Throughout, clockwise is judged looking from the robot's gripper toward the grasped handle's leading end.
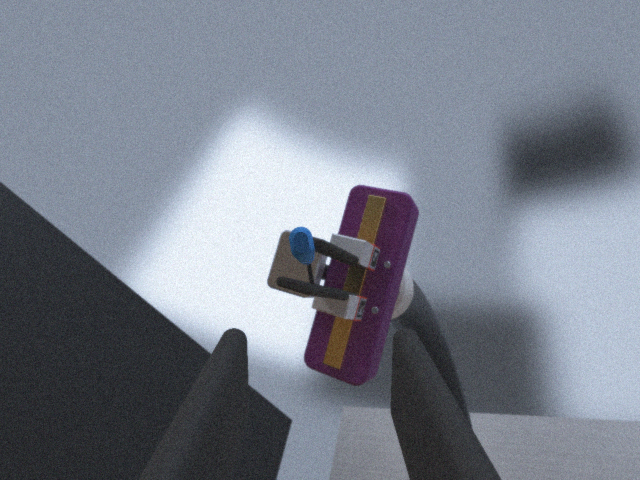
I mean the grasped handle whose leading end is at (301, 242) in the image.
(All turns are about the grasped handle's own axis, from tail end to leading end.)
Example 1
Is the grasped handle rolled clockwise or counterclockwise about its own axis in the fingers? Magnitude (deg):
26° clockwise
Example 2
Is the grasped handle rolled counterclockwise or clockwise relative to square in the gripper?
clockwise
